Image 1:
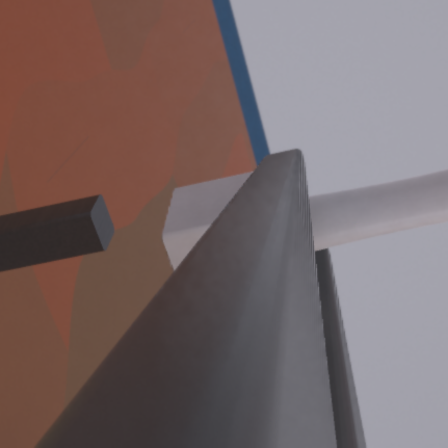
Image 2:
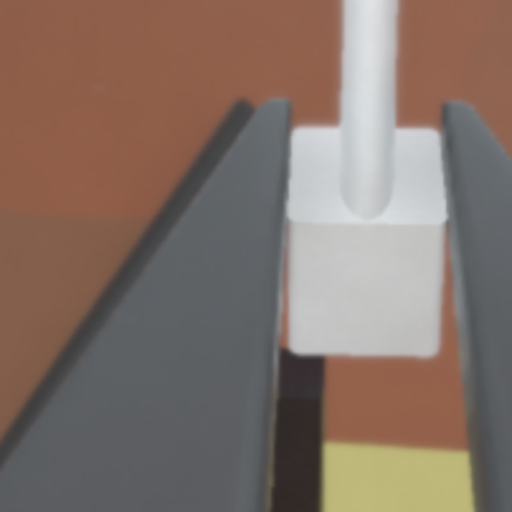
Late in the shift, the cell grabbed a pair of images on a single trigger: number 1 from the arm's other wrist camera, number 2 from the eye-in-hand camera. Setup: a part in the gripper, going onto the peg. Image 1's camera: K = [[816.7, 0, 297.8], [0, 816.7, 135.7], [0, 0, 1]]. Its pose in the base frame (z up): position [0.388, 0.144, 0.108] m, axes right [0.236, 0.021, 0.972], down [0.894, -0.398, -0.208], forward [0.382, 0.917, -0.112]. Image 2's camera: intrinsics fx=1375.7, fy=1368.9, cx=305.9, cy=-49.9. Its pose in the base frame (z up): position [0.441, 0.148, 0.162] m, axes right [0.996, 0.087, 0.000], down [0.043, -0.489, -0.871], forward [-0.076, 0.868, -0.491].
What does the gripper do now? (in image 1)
Twist the part 3° clockwise, as seen from its tail end. Move the part 5.4 mm toward the top of the picture and 2.9 mm toward the viewer. Then guide it straight on.
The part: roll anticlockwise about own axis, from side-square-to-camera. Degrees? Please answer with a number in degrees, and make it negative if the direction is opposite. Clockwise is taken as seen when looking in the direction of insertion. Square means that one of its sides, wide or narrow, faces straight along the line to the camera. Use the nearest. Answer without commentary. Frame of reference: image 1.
32
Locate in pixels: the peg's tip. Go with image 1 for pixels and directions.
[103, 222]
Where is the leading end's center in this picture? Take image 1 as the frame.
[181, 249]
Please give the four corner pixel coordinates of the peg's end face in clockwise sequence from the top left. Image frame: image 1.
[101, 192], [115, 230], [105, 253], [89, 213]
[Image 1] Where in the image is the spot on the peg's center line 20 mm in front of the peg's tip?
[255, 190]
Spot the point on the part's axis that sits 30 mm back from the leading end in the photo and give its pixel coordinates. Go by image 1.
[410, 202]
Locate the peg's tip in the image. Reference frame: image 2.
[291, 372]
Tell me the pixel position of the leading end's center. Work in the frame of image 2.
[363, 304]
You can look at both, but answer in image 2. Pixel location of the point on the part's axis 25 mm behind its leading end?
[369, 58]
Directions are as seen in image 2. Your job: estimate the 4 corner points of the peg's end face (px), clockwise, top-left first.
[262, 346], [326, 350], [321, 399], [254, 395]
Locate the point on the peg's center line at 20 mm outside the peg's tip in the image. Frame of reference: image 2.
[289, 194]
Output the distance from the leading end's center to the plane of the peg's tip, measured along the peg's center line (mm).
8.5 mm
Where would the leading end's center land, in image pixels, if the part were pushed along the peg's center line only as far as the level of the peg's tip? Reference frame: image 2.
[361, 376]
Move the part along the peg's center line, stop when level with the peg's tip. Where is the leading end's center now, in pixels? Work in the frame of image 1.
[118, 262]
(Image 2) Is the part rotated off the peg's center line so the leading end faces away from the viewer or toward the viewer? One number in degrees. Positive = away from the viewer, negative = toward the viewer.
0
